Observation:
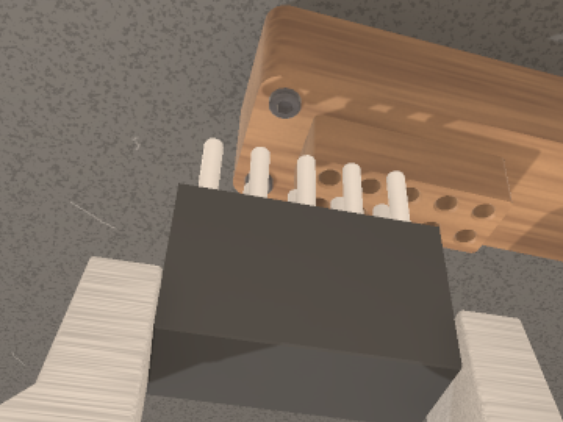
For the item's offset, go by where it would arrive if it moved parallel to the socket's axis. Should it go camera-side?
No.

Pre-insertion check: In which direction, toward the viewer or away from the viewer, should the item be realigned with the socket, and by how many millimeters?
Away from the viewer, 17 mm

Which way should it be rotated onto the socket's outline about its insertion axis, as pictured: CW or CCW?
CW

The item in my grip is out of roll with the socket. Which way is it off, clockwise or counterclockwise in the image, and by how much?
Counterclockwise, by 3°.

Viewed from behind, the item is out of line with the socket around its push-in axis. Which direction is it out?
Counterclockwise

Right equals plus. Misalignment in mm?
-18 mm

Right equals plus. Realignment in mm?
18 mm

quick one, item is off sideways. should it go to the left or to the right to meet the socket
to the right

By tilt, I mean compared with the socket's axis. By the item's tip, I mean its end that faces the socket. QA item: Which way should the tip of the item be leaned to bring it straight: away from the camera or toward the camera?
The tip should be leaned 4° toward the camera.

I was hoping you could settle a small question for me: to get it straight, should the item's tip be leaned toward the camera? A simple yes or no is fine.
Yes
